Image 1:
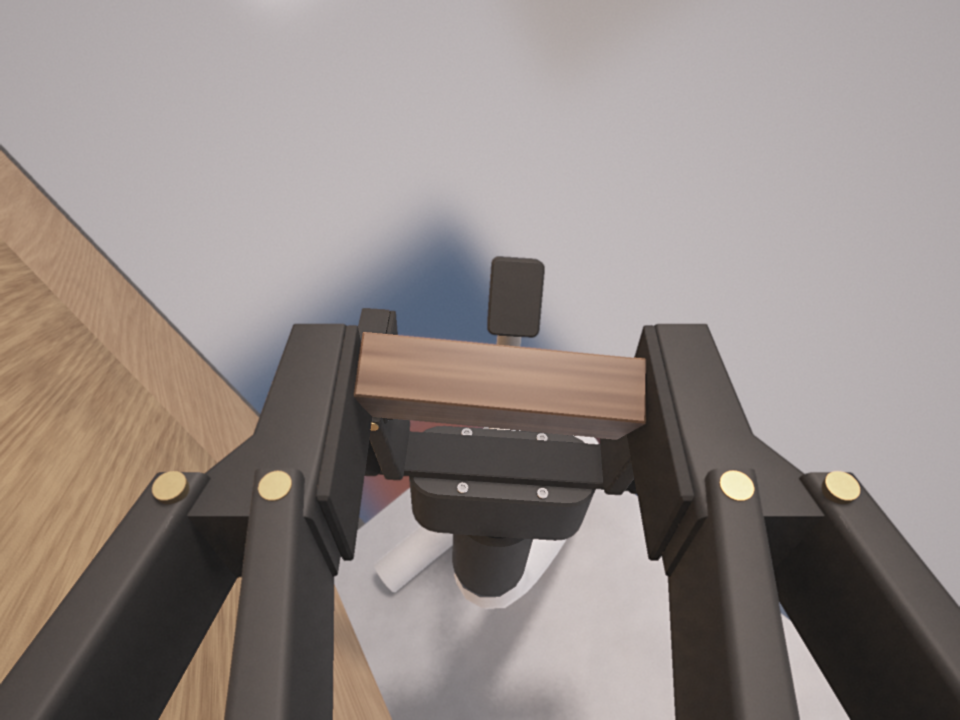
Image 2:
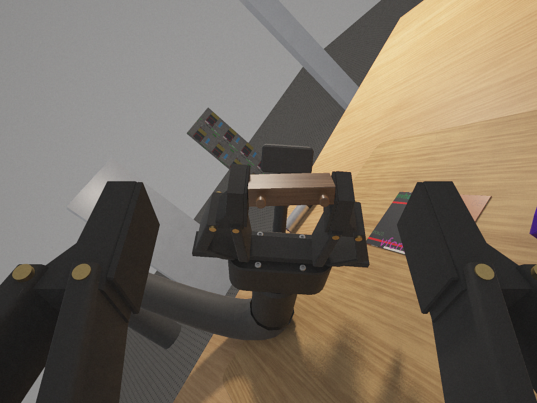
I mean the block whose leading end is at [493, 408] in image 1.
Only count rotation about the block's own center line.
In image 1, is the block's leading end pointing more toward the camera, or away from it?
away
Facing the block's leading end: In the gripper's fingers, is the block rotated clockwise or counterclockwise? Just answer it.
counterclockwise
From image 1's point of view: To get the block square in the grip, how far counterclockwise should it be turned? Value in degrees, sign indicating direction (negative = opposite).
5
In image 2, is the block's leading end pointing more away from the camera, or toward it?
toward
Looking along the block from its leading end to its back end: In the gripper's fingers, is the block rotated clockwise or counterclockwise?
counterclockwise
